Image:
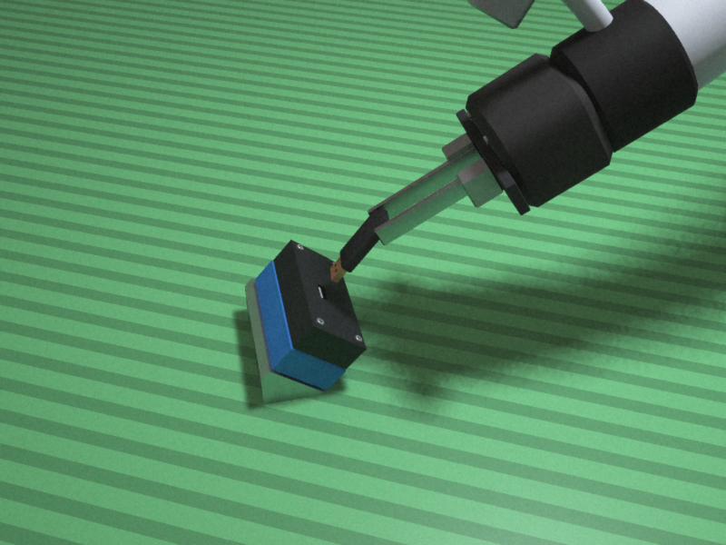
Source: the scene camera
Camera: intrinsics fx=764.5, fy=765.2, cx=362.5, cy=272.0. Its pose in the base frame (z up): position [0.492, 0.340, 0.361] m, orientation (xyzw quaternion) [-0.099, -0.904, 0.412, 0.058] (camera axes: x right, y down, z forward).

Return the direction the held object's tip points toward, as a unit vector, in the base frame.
[0.58, -0.02, -0.81]
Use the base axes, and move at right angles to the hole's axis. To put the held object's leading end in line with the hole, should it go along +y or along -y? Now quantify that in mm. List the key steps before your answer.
Move right ≈ 1.9 mm, along [-0.63, 0.59, -0.51]
Move farther from the camera ≈ -2.0 mm, along [-0.45, -0.81, -0.37]
y: 1.9 × 0.59 + -2.0 × -0.81 = 2.7 mm
=> 2.7 mm +y
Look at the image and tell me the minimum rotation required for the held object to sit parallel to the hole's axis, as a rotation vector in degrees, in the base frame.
[1, -4, 1]
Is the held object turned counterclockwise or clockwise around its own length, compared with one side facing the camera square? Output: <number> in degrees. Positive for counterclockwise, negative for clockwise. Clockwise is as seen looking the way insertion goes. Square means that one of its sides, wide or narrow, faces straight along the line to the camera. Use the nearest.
26
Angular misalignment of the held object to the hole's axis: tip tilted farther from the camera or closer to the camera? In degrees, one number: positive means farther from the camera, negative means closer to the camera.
3
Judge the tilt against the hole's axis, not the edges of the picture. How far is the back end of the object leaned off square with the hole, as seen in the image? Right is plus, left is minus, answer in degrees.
-2°
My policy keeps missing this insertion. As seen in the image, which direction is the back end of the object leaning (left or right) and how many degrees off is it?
Left, 2 degrees
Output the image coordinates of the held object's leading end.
(333, 275)
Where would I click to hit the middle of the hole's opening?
(322, 292)
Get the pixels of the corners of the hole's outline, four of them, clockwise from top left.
(317, 283), (323, 286), (327, 300), (321, 297)
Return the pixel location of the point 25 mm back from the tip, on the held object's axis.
(357, 247)
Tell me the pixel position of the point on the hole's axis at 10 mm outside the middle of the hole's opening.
(332, 281)
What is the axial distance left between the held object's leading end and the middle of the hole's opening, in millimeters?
12.0
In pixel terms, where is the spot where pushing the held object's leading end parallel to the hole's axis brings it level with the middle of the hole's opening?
(321, 289)
